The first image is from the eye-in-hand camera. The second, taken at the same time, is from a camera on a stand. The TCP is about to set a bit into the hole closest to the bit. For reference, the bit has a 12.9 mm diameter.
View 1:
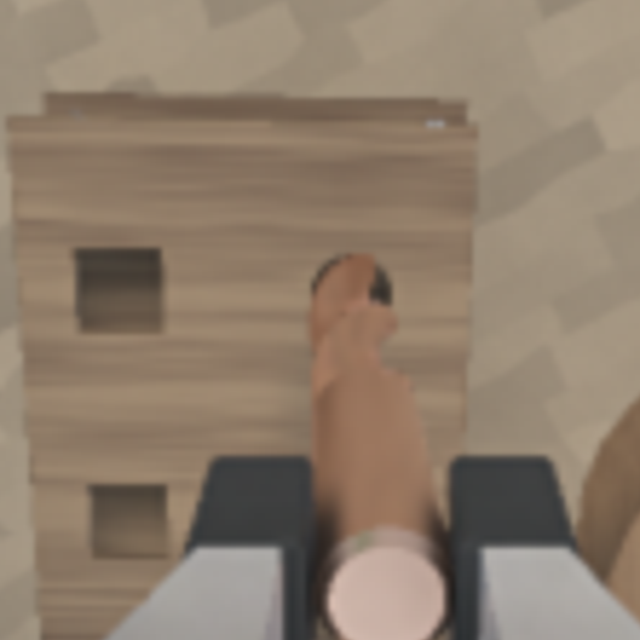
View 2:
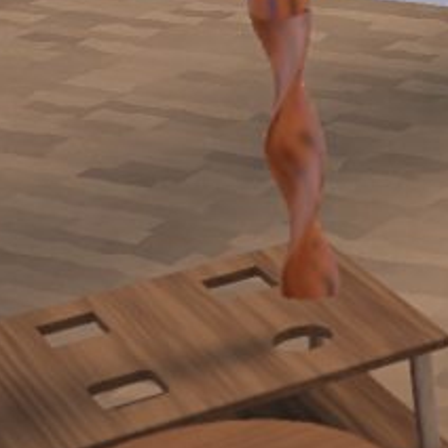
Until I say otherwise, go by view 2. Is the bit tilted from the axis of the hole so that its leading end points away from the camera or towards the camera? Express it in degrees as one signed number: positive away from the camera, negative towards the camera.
3

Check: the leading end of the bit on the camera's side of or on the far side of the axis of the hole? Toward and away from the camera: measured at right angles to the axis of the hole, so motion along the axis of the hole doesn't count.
far side

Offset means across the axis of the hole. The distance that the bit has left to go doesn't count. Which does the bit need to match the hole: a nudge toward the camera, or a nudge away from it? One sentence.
It needs a nudge toward the camera.
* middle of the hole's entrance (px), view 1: [352, 295]
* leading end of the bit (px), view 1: [349, 289]
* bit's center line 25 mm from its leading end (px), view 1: [354, 331]
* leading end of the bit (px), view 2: [311, 293]
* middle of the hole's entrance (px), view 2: [302, 338]
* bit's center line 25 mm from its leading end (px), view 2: [299, 188]
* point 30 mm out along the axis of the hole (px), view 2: [286, 211]
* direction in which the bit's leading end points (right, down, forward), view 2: [0.04, 0.92, 0.39]
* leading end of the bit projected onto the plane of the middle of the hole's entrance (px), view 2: [316, 333]
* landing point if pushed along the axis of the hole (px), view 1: [350, 275]
